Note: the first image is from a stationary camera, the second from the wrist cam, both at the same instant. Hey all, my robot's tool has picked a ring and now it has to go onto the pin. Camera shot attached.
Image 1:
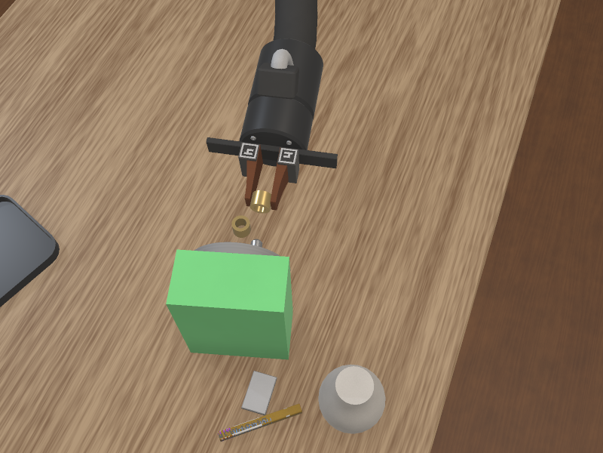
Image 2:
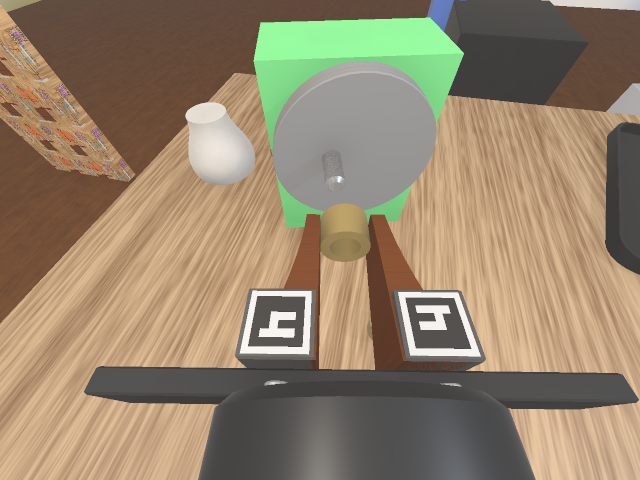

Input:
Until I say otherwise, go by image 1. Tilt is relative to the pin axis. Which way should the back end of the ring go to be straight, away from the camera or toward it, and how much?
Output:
Away from the camera, 5 degrees.
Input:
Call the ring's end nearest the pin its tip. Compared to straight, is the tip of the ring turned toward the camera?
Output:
No
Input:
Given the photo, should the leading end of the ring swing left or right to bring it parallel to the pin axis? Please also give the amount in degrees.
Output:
4° right
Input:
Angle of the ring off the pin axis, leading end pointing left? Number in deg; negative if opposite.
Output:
4
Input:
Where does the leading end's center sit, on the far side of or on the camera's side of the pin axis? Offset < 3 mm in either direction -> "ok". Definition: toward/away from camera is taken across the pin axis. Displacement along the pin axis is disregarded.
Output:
camera's side
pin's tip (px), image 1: (256, 240)
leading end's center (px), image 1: (259, 208)
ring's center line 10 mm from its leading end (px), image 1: (261, 199)
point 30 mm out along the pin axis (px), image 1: (260, 212)
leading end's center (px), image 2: (343, 220)
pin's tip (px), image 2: (335, 187)
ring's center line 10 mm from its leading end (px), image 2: (344, 239)
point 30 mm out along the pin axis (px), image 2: (342, 235)
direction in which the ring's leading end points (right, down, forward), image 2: [0.01, -0.79, 0.62]
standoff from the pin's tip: 28.6 mm
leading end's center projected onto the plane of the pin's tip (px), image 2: (336, 173)
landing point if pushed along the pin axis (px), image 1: (256, 236)
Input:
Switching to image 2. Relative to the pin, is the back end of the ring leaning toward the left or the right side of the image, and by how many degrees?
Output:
Toward the left side, 4 degrees
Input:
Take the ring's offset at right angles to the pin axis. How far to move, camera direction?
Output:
8.7 mm away from the camera.
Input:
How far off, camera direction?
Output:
8.7 mm too close to the camera.
